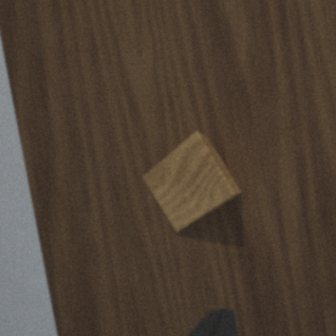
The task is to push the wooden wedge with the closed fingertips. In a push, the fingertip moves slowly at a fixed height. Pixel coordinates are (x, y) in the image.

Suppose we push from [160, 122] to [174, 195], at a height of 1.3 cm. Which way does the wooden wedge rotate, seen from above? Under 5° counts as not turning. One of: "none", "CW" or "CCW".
CCW
